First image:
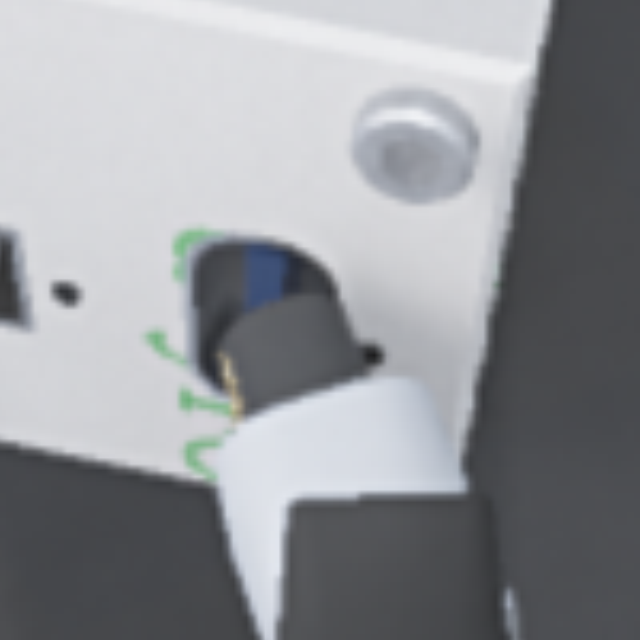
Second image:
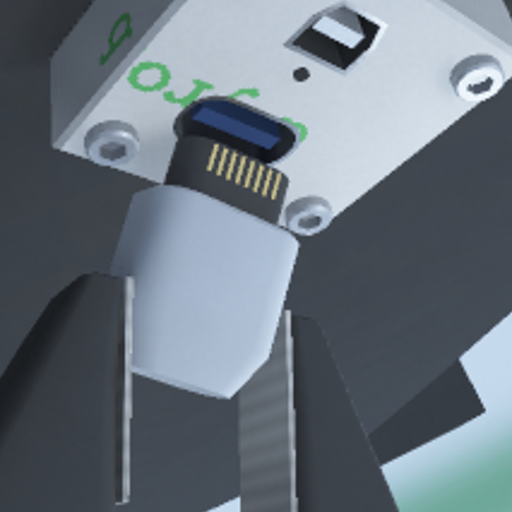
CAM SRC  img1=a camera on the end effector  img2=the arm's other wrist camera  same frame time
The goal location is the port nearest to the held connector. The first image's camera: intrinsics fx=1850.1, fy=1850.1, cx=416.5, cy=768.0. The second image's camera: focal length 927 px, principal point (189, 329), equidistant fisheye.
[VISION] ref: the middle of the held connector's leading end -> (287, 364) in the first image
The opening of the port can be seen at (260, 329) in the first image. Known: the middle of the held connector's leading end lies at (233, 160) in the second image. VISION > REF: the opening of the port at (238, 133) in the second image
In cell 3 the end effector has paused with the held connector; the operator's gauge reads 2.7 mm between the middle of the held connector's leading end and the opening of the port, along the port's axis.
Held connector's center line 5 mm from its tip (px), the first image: (311, 433)
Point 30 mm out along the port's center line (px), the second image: (275, 340)
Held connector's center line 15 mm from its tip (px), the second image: (201, 271)
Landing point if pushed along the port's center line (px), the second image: (231, 144)
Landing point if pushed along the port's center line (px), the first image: (295, 331)
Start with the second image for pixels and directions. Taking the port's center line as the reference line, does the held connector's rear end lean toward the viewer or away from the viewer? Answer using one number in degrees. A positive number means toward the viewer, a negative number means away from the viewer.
-18
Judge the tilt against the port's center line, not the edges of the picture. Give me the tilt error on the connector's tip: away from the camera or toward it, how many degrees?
Toward the camera, 18°
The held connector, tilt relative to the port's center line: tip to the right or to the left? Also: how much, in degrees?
Right, 25°
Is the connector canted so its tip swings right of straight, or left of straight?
Right
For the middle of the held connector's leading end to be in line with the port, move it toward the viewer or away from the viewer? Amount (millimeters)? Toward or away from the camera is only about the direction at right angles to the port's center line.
Toward, 2.0 mm
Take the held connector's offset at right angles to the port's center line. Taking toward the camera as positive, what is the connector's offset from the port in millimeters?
-2.0 mm
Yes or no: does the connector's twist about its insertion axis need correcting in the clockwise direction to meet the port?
Yes
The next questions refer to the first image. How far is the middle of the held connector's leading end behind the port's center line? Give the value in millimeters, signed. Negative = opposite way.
-0.9
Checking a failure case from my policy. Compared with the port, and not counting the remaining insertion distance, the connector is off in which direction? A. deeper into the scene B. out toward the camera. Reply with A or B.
B
